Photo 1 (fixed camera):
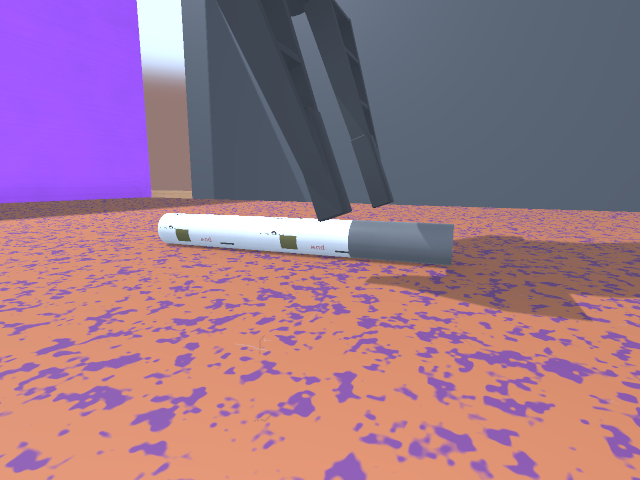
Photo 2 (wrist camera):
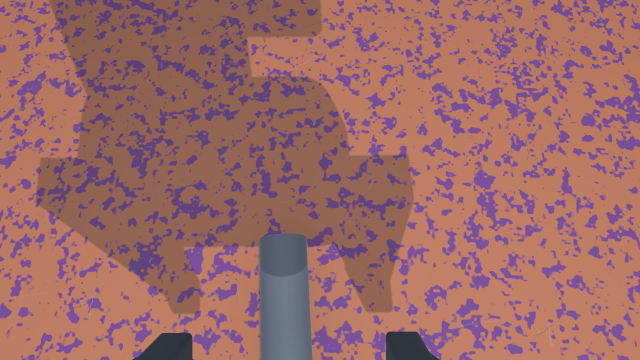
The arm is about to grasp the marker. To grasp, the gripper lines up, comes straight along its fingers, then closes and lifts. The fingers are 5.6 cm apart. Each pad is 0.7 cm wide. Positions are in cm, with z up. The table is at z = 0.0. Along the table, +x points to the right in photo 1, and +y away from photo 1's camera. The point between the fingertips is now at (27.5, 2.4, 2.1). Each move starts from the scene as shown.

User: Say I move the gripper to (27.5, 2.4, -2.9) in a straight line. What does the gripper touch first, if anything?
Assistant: The table

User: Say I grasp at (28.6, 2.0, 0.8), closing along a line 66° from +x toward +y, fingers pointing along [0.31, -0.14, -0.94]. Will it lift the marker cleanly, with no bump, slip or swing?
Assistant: Yes.

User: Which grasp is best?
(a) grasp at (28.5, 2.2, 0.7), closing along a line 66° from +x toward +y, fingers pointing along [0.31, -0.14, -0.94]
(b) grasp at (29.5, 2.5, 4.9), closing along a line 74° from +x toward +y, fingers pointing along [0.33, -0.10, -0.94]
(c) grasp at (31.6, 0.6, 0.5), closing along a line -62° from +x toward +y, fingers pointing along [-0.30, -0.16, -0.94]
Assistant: (a)

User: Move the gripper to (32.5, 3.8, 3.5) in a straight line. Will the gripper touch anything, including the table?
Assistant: No.

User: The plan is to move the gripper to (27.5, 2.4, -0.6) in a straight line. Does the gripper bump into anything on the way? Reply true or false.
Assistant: true

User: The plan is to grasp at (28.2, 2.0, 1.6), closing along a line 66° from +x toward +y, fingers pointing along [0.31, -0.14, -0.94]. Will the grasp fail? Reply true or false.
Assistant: true

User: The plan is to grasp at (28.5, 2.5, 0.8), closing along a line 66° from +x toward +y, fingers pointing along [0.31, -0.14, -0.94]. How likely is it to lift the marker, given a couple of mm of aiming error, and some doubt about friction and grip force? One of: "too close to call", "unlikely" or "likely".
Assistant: likely

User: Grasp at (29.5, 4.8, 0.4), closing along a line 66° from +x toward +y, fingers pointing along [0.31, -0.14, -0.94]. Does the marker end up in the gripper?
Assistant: No.

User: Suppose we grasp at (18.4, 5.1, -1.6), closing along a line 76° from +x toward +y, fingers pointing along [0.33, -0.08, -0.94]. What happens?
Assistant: A finger hits the table on the way in.

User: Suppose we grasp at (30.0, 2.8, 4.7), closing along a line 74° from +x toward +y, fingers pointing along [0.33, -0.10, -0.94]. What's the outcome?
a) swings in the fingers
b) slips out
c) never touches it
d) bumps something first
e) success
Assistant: c

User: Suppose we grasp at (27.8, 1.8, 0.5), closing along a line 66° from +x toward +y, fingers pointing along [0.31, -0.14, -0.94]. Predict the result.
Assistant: It's held firmly, and lifts cleanly.

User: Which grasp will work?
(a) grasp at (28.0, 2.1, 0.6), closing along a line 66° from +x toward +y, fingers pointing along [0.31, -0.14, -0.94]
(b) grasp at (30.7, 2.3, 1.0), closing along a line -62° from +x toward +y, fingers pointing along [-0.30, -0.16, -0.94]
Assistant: (a)
